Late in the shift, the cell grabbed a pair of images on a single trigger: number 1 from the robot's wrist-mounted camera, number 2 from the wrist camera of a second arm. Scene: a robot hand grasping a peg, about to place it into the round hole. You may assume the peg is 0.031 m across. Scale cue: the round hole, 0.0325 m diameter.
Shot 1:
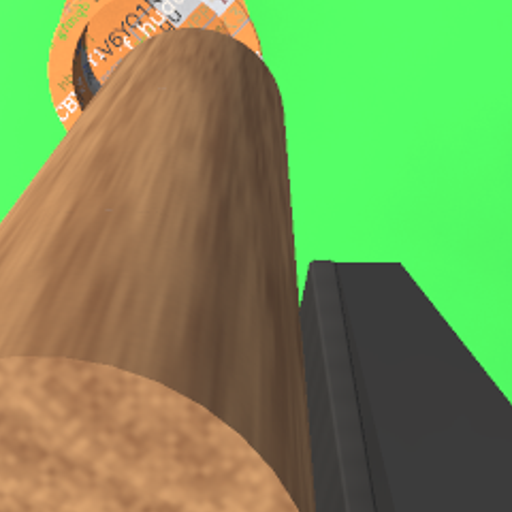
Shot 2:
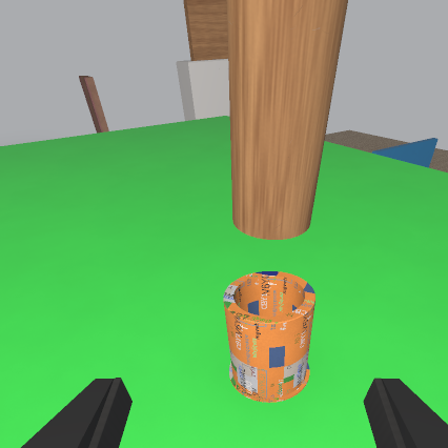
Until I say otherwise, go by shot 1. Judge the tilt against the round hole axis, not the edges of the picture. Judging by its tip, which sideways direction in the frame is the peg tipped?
Right

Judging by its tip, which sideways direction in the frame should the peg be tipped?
Left

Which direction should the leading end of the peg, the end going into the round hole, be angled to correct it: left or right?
left

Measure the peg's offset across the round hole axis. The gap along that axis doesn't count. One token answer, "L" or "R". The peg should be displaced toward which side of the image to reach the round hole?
L

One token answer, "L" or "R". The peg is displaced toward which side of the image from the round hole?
R

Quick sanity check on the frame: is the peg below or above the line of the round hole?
Below

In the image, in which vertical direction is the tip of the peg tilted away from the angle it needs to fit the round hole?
Up

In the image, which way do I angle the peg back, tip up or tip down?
Tip down
